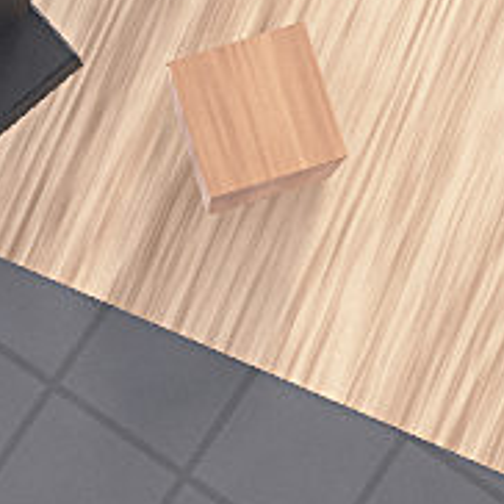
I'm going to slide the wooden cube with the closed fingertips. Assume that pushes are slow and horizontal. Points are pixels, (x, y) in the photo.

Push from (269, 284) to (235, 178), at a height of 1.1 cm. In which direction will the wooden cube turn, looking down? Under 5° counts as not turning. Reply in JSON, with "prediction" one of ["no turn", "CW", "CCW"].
{"prediction": "CW"}

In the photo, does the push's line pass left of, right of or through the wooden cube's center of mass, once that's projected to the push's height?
Left of it

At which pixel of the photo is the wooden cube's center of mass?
(253, 124)

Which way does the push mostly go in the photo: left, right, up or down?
up
